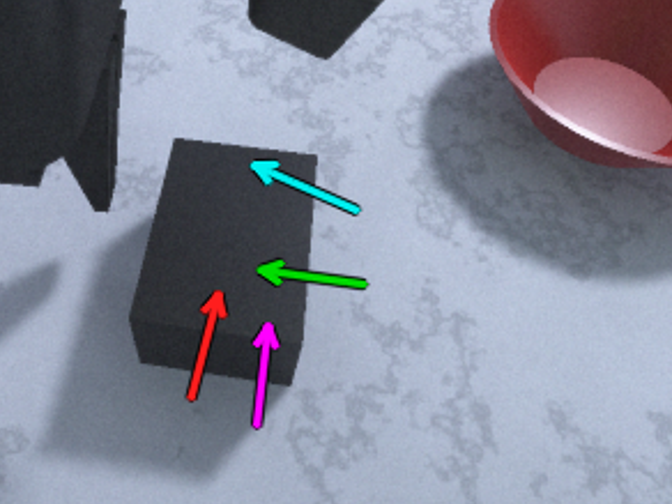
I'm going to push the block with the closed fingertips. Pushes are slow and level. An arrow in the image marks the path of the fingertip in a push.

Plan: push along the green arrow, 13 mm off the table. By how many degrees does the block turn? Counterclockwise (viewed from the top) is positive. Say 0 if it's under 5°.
0

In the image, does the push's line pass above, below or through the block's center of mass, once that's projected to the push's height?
Through it

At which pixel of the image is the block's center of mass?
[230, 257]

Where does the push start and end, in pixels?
From [363, 284] to [261, 270]
